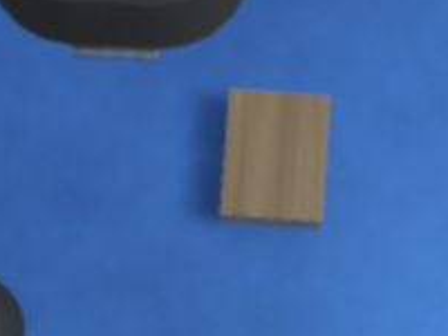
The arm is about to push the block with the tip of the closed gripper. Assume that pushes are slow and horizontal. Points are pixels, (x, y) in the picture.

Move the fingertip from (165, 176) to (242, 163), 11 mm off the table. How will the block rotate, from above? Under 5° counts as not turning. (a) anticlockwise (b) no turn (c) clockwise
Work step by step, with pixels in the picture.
In the picture, it goes mostly right.
The center of mass is at (274, 159).
The push's line passes through the center of mass.
Pushing right, through the center of mass, slides it with almost no turn.
Answer: b
